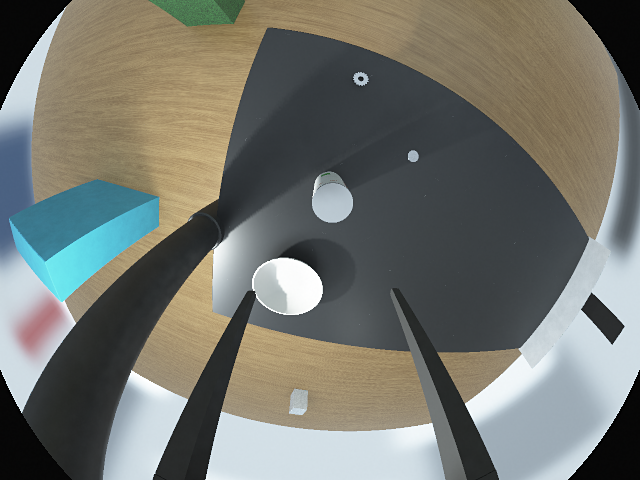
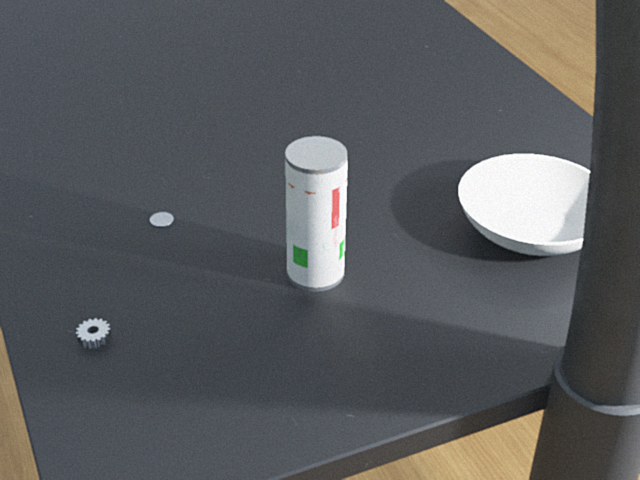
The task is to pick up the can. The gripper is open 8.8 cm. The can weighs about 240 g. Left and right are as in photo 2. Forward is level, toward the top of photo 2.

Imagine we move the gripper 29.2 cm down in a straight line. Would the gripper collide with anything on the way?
Yes.
